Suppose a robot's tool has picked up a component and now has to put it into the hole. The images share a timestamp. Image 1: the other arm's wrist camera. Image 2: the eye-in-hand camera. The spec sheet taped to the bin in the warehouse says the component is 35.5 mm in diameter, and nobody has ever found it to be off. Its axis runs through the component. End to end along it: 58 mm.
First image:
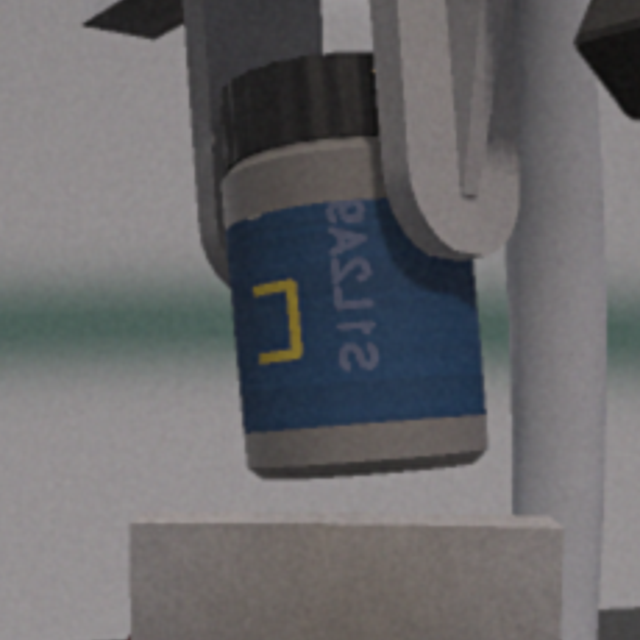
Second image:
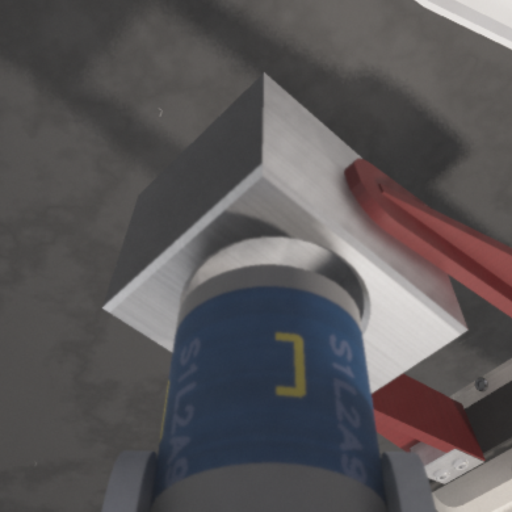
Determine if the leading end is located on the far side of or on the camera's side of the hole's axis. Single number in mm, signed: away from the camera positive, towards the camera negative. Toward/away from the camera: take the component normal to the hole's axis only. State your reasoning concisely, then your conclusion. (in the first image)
The first image: leading end at [368, 469], hole at [349, 514]
The second image: leading end at [268, 318], hole at [275, 313]
Let g be the gap along the axis, d the offset away from the first image's camera, and s the offset to the right in the first image
s ≈ 2.7 mm
In the first image it looks 6.6 mm out along the axis: 1.0 g - 0.01 d = 6.6
In the second image it looks -1.2 mm across the axis (right is positive): -0.71 d + 0.71 s = -1.2
Solving: g = 6.6 mm, d = 4.4 mm
=> 4.4
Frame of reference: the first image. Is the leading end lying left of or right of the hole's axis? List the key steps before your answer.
Leading end at [368, 469], hole at [349, 514]
Gap along the axis ≈ 6.6 mm
Pushed straight in, it lands at [368, 514]
Its miss has a component of 18.4 px right
Scale that way ≈ 6.92 px/mm
Offset = 18.4 / 6.92 = 2.7 mm
=> Right
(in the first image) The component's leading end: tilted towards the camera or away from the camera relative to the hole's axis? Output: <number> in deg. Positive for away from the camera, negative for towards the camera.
5
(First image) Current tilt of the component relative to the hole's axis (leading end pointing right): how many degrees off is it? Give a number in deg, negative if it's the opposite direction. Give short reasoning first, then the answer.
Leading end at [368, 469]
50 mm back along its center line: [338, 136]
If it were straight, that would be at [370, 143]
The difference has a component of 31.0 px left
At about 6.78 px/mm, that's 31.0 / 6.78 = 4.6 mm
Its tail end leans asin(4.6 / 50) = 5° that way, so its leading end points right
=> 5
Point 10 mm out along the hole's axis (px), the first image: [350, 444]
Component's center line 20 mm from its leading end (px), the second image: [268, 415]
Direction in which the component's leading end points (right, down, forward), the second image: [0.00, -0.59, 0.81]
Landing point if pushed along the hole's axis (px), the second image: [268, 295]
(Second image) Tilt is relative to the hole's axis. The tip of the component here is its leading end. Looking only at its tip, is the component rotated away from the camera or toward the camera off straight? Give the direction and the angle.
Toward the camera, 7°
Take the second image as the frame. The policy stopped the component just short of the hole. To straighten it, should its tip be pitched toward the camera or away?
Its tip should be pitched away from the camera.
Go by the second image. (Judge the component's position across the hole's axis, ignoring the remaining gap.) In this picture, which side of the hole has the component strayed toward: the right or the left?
It has strayed toward the left.
